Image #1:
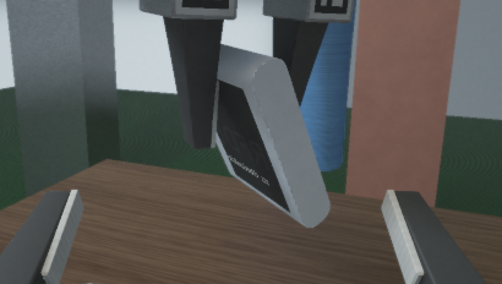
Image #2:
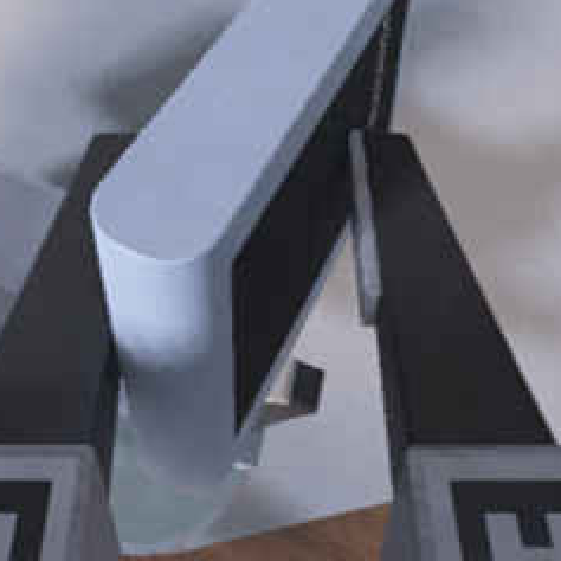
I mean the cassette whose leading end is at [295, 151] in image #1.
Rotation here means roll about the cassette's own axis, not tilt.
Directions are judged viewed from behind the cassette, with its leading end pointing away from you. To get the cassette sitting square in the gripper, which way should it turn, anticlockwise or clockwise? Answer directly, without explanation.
Anticlockwise
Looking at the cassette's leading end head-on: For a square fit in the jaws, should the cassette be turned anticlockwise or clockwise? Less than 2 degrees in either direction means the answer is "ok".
Clockwise
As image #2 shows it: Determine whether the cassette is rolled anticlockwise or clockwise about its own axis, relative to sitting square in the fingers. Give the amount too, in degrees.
Clockwise, 28 degrees
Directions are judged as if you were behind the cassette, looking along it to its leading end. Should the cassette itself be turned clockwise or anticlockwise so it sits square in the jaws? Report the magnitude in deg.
Anticlockwise, 28 degrees
